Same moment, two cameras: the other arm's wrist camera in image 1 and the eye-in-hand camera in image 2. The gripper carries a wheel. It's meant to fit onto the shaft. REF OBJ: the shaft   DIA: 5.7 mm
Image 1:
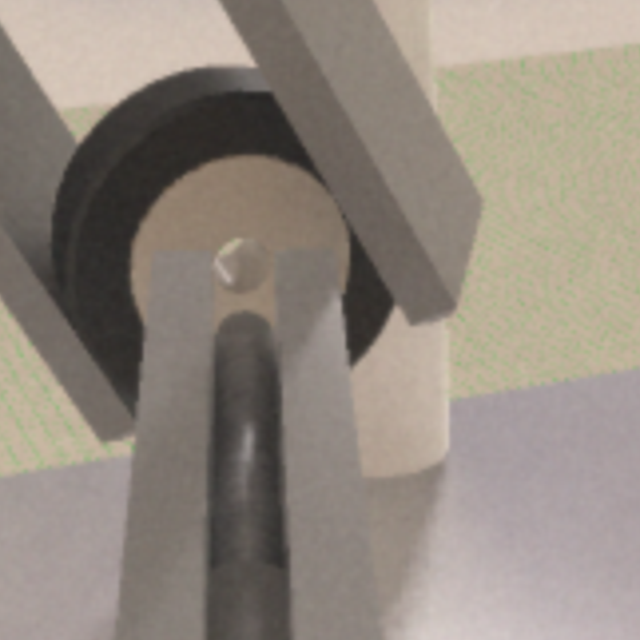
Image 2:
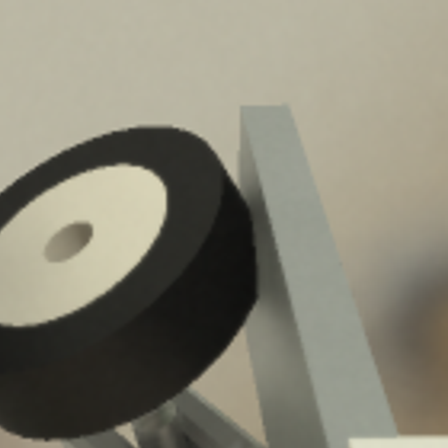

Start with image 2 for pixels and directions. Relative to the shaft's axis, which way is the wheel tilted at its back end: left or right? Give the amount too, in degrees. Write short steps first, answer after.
Leading end at (118, 312)
10 mm back along its center line: (75, 251)
If it were straight, that would be at (95, 241)
The difference has a component of 22.8 px left
At about 9.12 px/mm, that's 22.8 / 9.12 = 2.5 mm
Its back end leans asin(2.5 / 10) = 14° that way, so its leading end points right
Answer: 14 degrees left
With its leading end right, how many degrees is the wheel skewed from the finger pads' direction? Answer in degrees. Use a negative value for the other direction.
28
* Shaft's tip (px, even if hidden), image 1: (244, 330)
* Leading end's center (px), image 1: (242, 265)
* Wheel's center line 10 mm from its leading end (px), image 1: (220, 235)
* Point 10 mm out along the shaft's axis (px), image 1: (244, 285)
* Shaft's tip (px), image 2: (150, 406)
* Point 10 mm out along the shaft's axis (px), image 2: (129, 341)
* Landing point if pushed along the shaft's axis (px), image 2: (149, 407)
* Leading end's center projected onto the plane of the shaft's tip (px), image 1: (242, 329)
